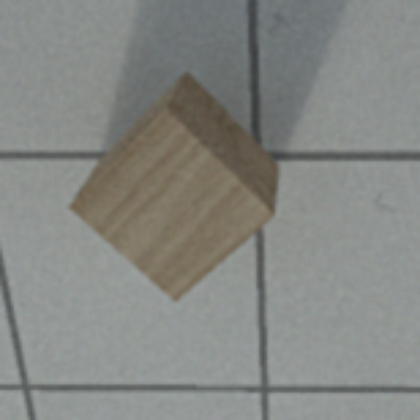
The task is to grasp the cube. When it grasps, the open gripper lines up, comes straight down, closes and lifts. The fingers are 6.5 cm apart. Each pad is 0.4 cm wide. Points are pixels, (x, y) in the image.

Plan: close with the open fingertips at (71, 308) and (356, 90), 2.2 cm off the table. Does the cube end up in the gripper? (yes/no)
yes
